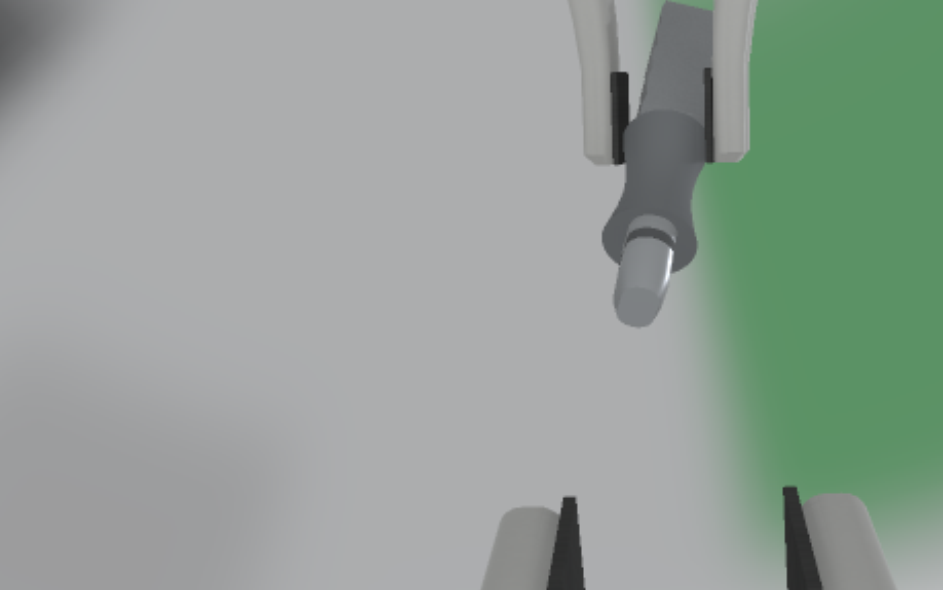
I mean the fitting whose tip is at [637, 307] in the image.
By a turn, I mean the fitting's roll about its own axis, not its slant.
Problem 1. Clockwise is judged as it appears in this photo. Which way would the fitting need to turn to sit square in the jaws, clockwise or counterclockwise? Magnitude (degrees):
counterclockwise, 19.6 degrees
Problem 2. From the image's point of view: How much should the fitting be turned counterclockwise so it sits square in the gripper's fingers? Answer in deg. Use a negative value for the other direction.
+19.6
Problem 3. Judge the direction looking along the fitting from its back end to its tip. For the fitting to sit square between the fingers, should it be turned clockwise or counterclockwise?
clockwise
